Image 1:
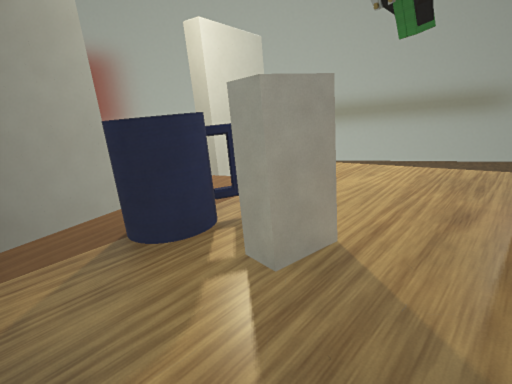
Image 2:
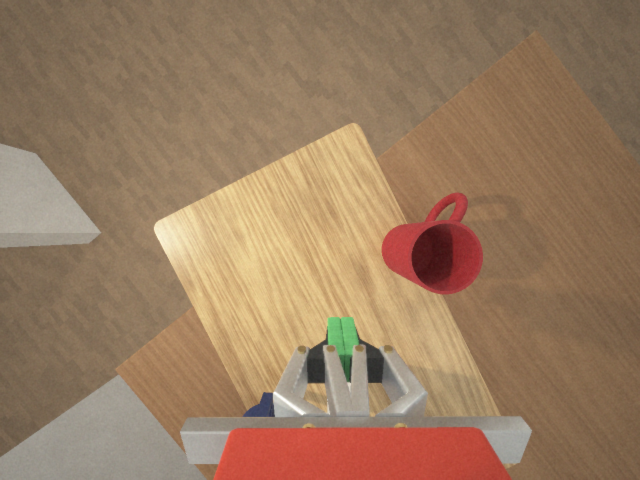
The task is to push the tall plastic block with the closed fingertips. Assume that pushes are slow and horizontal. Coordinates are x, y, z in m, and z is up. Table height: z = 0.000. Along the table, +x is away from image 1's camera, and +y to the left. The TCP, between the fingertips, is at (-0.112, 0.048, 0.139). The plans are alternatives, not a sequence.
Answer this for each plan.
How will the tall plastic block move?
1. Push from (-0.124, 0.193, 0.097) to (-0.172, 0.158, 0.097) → It starts to tip over.
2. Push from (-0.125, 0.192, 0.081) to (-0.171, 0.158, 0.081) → It starts to tip over.
